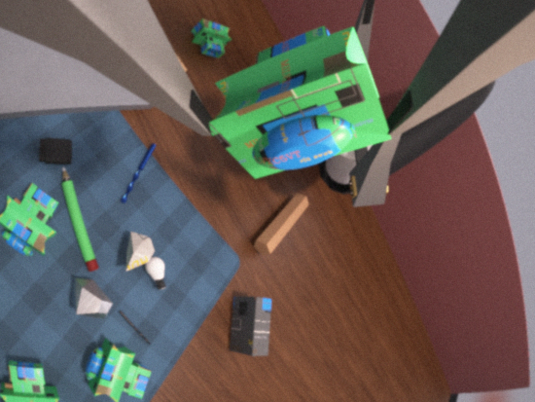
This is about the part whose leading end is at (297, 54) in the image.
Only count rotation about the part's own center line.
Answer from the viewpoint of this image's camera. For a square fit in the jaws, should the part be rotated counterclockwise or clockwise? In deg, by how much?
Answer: Clockwise, 25°

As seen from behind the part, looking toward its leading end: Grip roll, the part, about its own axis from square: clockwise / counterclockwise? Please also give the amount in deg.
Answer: Counterclockwise, 25°
